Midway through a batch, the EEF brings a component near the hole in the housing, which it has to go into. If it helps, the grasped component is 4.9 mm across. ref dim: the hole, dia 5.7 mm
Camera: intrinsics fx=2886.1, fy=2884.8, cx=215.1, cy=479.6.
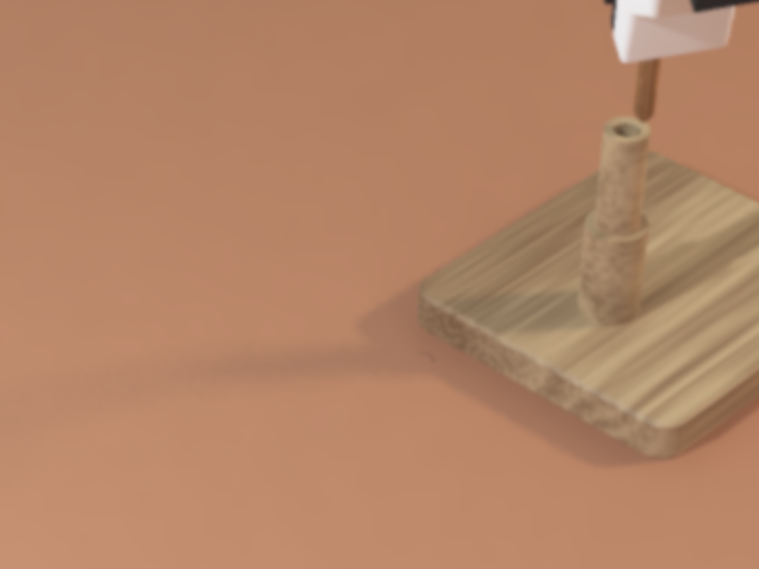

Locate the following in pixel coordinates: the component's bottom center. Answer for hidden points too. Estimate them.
(643, 117)
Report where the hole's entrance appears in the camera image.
(627, 129)
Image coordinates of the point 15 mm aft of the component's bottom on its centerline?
(648, 74)
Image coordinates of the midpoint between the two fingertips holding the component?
(660, 6)
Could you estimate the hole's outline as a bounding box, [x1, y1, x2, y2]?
[613, 121, 640, 136]
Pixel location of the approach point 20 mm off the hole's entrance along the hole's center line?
(635, 48)
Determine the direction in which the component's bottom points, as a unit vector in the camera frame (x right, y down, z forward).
[0.06, 0.51, 0.86]
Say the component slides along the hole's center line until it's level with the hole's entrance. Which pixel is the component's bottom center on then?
(642, 126)
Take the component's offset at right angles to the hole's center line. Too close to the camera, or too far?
Too far.
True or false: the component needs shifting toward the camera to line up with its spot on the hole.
True
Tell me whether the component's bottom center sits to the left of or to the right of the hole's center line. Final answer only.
Right
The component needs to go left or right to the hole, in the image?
Left
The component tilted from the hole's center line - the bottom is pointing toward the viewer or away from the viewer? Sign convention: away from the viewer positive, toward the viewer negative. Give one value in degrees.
19.8
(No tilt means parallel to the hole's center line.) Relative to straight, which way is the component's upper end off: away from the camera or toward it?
Its upper end is off toward the camera.
